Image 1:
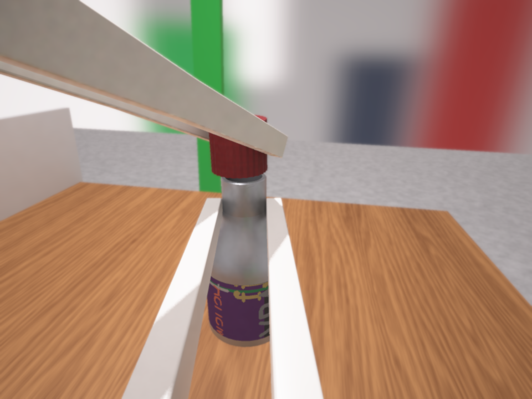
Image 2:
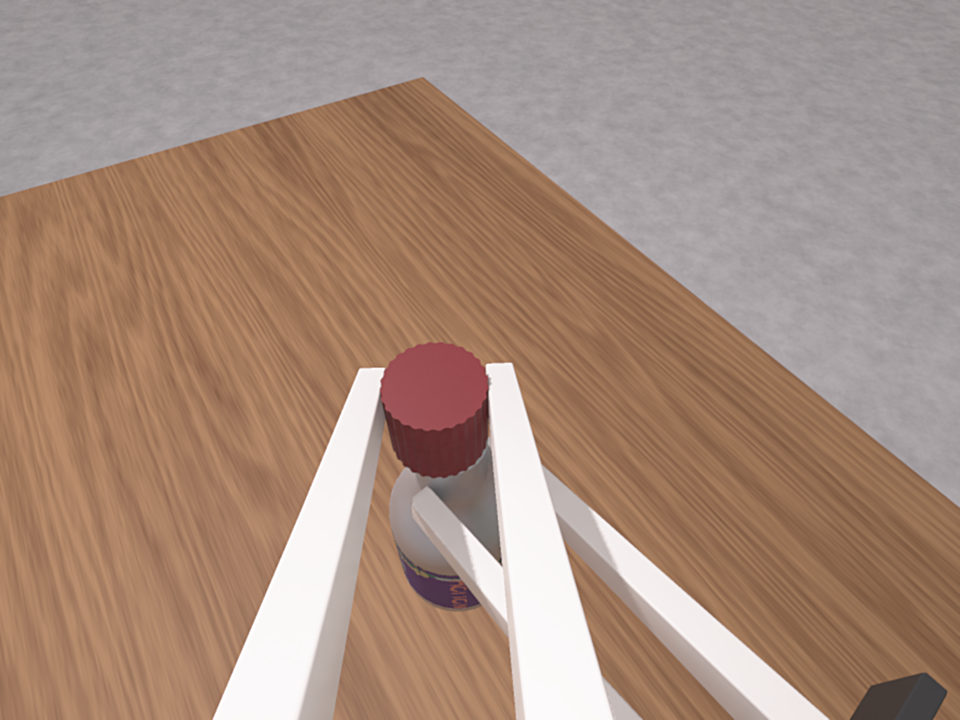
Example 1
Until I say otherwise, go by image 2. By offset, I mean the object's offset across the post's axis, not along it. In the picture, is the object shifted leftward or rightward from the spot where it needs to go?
It's shifted leftward.
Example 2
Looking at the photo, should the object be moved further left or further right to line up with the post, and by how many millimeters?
Further right, 2 mm
